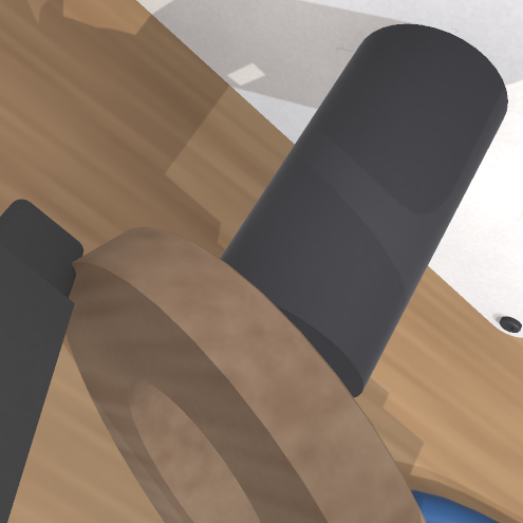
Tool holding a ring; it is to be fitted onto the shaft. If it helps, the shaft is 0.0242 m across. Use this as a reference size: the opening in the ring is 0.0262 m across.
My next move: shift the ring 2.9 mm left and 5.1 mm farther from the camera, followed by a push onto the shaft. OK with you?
Not yet. Tilt the ring's tail end 21 degrees right and 8 degrees farther from the camera, pivoting on its leading end. Then make that move, and push it straight on.
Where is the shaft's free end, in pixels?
[276, 344]
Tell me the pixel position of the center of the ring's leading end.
[250, 437]
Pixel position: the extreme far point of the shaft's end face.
[263, 368]
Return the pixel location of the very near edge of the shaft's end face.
[292, 313]
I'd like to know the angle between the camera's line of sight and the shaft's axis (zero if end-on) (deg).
71 degrees
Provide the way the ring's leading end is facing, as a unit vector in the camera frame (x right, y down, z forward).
[0.79, -0.46, 0.41]
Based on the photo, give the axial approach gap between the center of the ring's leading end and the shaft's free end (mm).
13.1 mm
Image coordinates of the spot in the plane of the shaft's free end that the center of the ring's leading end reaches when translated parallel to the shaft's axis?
[303, 344]
